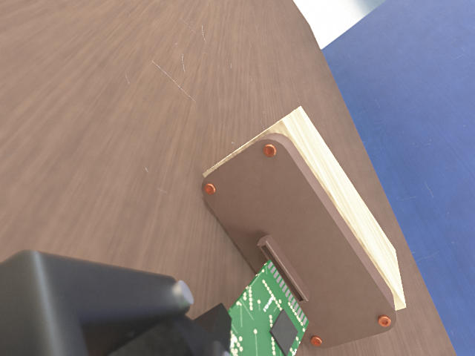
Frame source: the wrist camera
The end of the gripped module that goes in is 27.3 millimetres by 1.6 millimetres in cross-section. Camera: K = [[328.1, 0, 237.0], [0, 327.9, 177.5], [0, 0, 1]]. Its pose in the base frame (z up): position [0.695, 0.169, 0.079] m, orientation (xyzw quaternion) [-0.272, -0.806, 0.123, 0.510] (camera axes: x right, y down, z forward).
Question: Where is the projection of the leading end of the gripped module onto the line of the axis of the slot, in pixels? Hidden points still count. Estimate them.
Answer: [277, 287]
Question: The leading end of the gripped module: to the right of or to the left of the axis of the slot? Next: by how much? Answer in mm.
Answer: 4 mm right
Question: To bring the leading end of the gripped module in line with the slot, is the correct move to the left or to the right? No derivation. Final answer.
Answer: left
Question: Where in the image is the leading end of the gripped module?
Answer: [288, 290]
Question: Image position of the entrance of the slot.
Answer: [282, 273]
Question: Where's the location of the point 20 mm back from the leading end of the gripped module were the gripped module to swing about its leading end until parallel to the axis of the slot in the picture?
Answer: [276, 329]
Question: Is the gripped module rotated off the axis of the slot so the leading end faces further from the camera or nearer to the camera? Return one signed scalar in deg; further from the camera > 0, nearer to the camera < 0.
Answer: -2.1
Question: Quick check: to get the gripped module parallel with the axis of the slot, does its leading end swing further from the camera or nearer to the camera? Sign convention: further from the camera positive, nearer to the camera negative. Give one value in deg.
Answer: 2.1
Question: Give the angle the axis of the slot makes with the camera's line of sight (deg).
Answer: 36.5
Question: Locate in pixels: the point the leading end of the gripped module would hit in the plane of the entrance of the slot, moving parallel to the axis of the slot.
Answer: [292, 276]
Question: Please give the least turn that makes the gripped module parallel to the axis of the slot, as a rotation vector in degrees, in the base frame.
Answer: [0, -7, 5]
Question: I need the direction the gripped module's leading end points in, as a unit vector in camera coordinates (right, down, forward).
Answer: [0.47, -0.29, 0.83]
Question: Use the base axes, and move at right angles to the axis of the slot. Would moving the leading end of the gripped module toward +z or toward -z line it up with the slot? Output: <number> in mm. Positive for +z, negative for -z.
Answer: -3
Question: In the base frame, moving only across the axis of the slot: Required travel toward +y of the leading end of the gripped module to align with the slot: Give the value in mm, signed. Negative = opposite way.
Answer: -3
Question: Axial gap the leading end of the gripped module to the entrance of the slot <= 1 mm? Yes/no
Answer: no
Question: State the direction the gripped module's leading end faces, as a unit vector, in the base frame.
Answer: [-0.99, 0.09, 0.13]
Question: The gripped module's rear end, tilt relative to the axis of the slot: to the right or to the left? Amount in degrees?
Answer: 8.8° left
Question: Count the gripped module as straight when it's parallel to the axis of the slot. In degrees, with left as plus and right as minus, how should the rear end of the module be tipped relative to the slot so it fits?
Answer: -8.8°
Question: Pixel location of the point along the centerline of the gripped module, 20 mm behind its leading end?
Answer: [266, 326]
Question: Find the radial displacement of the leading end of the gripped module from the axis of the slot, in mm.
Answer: 4
